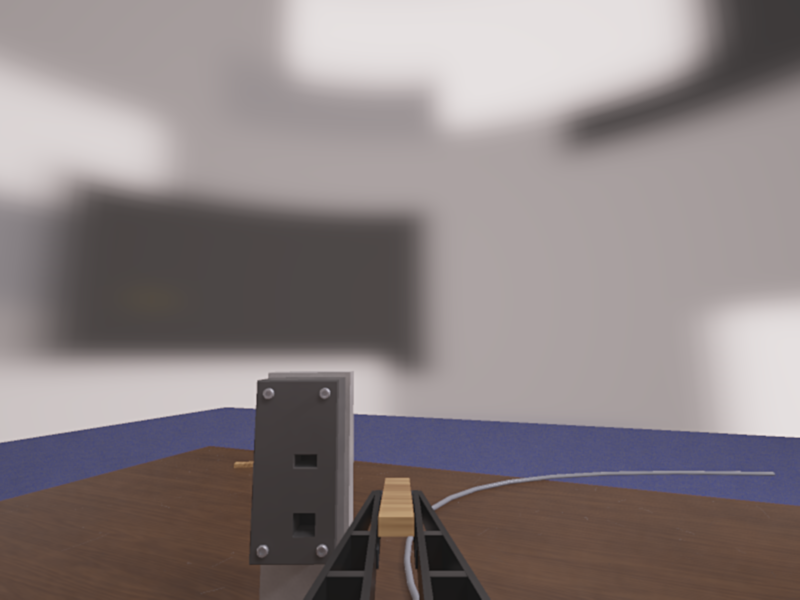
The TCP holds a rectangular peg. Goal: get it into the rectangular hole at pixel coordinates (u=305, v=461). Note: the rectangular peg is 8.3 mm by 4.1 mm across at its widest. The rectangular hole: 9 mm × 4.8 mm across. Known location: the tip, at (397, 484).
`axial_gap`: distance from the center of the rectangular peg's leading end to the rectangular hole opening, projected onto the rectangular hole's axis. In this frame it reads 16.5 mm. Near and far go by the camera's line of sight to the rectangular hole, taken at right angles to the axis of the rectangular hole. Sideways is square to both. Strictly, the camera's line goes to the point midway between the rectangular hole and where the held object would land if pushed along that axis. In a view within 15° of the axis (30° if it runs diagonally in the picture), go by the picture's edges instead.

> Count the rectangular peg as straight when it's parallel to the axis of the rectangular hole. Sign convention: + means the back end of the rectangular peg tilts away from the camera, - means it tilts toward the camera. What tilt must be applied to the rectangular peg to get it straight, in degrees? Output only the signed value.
+5
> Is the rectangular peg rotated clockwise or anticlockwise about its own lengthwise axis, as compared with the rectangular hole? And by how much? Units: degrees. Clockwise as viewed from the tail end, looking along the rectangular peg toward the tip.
0°
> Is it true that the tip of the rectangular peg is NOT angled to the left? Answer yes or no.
yes
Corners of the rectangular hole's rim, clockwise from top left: (294, 455), (316, 454), (316, 467), (294, 467)
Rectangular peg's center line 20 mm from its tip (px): (397, 497)
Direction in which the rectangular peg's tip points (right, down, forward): [0.01, 0.25, 0.97]
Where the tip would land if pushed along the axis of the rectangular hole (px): (397, 470)
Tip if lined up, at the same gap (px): (294, 473)
